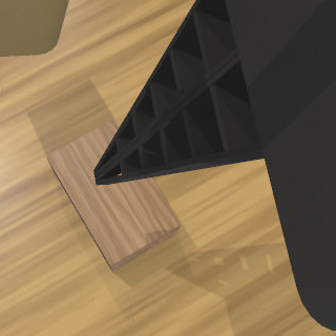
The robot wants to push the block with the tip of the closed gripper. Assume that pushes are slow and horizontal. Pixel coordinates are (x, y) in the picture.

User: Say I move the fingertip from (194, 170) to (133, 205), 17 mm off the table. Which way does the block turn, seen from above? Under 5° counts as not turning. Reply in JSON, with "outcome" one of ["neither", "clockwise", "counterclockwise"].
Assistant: {"outcome": "clockwise"}
